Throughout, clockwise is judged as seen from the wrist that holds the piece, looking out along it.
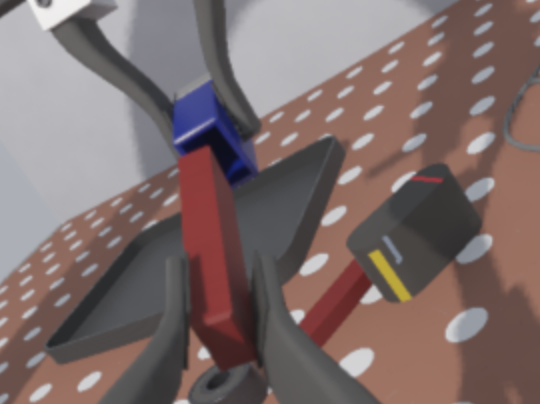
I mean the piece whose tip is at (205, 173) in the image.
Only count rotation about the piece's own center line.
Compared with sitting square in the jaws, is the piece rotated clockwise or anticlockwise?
anticlockwise
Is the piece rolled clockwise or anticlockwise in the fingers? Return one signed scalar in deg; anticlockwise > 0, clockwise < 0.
25
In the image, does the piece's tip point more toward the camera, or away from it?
away
